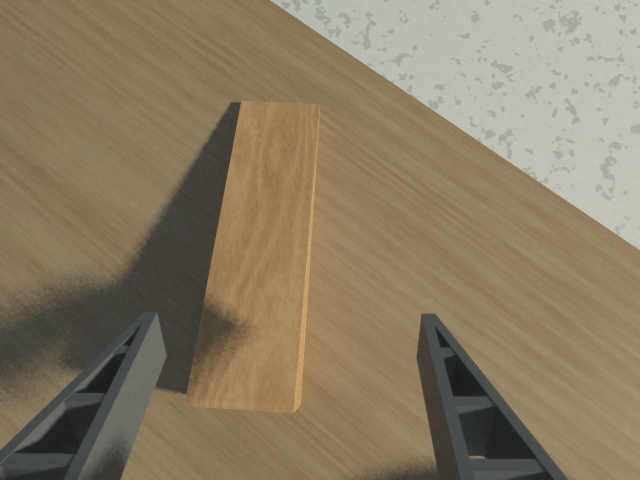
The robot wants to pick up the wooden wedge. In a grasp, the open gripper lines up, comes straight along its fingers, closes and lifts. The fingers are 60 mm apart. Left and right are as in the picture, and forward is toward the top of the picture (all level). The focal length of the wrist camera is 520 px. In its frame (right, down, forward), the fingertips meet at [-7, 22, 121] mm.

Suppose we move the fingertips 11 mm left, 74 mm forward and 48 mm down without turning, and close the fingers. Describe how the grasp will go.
A finger catches its edge, and pushes it aside.

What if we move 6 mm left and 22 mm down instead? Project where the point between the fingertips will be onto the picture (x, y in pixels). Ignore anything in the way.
[274, 340]

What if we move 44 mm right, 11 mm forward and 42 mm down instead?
[439, 308]

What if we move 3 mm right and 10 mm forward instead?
[304, 291]

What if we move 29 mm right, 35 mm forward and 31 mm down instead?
[394, 225]

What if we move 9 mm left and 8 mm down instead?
[254, 337]

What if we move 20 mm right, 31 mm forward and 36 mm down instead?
[365, 240]

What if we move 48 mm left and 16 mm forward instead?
[94, 268]
